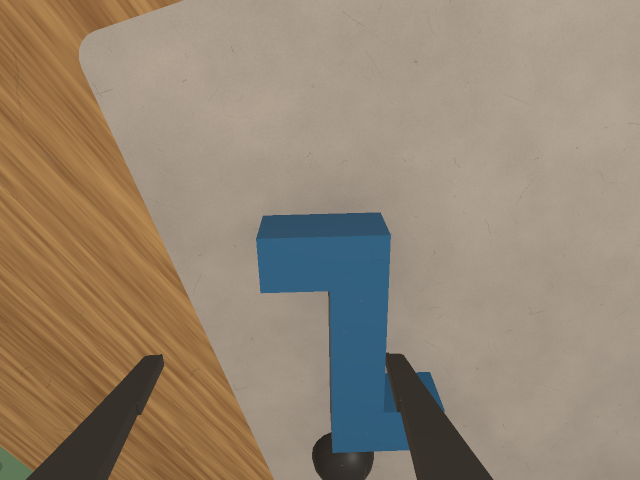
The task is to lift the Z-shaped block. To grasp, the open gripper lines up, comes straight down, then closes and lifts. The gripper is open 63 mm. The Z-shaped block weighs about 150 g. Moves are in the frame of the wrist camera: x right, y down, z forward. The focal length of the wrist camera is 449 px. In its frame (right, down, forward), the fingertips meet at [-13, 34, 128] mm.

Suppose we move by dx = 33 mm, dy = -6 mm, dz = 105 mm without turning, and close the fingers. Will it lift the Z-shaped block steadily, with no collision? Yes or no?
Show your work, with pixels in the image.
Open fingertips: [298, 294] and [419, 293]
Their height above the table: 11 mm
Way in: clear.
The fingers overlap it by 20 mm from their tips.
Width at the pads: 27 mm
Once gripped, the pads press on it head-on.
Weight: about 150 g
Center of mass: [355, 337], 24 mm horizontally from the middle of where it's gripped
The pads can hold that.
Answer: Yes

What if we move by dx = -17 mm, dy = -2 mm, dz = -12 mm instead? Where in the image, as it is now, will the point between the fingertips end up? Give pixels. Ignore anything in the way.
[204, 365]

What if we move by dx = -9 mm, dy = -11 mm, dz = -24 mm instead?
[225, 340]
